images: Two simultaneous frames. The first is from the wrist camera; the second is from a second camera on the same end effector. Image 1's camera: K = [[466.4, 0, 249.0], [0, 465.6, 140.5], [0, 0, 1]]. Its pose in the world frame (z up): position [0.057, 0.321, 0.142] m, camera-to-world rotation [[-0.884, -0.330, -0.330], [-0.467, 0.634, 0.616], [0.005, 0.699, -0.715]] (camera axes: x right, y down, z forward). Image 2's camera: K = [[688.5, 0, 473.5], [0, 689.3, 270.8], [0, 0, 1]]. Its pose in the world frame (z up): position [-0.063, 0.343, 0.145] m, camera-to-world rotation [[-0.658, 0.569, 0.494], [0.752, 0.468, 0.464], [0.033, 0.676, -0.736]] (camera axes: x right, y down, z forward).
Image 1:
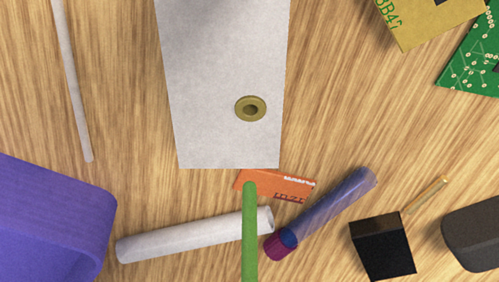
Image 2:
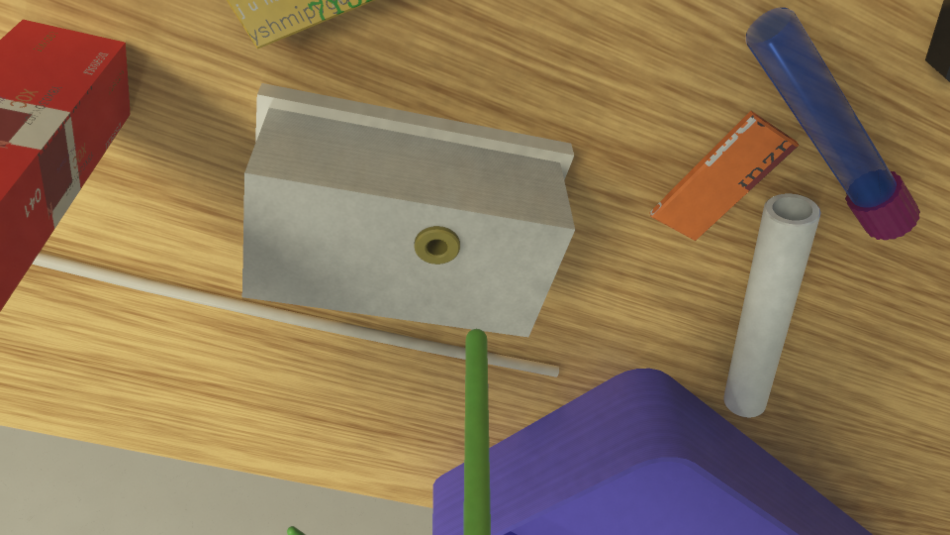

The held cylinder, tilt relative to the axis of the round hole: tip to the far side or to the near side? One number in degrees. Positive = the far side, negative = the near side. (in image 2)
0
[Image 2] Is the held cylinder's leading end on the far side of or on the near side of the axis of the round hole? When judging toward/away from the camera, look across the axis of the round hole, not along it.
far side
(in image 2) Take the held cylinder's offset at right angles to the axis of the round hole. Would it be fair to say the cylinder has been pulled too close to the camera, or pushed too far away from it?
pushed
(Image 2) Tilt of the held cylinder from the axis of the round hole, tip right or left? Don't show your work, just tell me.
right
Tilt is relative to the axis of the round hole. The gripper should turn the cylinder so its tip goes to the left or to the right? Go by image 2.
So the tip goes to the left.
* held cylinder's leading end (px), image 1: x=249, y=182
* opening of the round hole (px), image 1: x=250, y=110
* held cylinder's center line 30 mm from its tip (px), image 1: x=249, y=275
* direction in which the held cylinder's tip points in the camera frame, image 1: [0.00, -0.68, 0.74]
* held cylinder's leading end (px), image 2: x=476, y=331
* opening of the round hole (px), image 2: x=437, y=248
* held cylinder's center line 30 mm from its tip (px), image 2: x=476, y=469
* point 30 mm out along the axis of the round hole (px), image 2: x=436, y=356
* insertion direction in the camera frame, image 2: [-0.03, -0.68, 0.74]
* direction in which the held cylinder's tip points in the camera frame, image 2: [0.00, -0.68, 0.74]
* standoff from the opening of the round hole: 22.2 mm
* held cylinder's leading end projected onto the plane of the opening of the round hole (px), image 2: x=472, y=255
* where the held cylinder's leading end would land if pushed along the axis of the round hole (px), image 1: x=249, y=129
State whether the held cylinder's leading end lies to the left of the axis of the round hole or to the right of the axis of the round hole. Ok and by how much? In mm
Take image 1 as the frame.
left, 0.5 mm
